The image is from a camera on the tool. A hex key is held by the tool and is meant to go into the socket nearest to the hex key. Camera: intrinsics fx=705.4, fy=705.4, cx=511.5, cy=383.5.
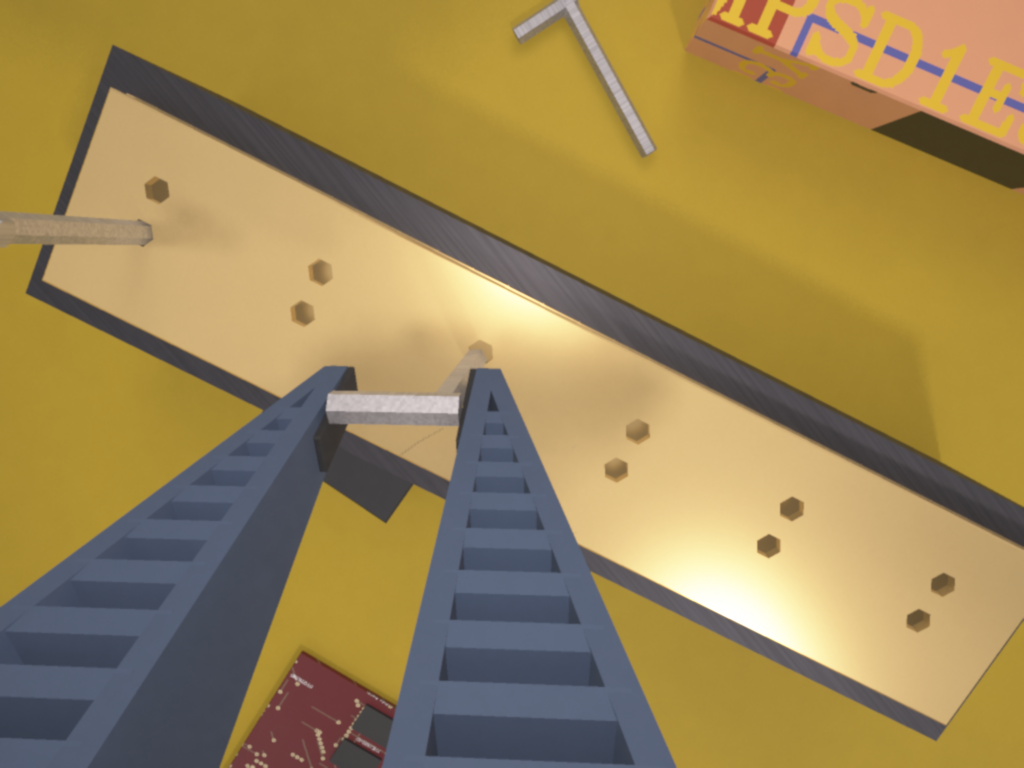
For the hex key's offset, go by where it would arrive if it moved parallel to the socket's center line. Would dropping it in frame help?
No
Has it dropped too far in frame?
Yes
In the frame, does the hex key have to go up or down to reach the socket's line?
It has to go up in the frame.
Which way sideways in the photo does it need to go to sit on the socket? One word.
right
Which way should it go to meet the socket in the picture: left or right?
Right
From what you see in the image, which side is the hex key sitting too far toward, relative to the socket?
The left
